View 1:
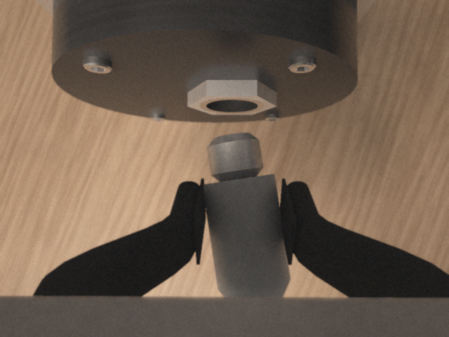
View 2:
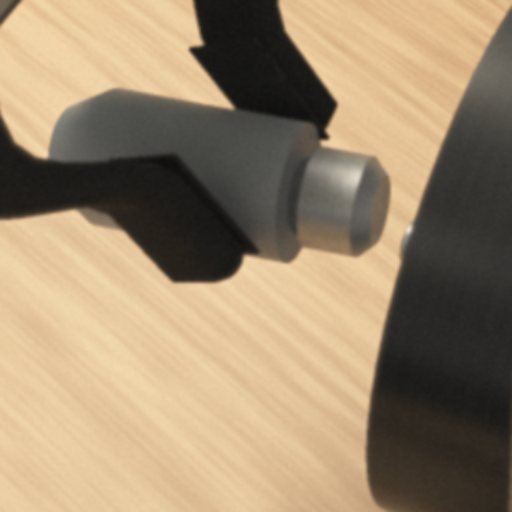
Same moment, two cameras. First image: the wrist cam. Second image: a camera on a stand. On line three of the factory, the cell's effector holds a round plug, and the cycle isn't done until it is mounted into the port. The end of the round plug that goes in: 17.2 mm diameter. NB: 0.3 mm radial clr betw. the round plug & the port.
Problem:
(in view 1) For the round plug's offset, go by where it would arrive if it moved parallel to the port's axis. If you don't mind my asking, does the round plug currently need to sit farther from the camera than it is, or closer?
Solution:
farther

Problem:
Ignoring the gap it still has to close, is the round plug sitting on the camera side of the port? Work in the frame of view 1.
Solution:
Yes

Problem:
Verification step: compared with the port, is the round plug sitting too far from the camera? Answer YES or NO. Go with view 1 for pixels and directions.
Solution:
NO

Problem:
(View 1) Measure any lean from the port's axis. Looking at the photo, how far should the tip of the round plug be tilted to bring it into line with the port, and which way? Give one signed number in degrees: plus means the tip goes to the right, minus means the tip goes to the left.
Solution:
9°

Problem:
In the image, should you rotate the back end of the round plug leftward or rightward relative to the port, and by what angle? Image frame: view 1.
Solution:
Leftward, 9°
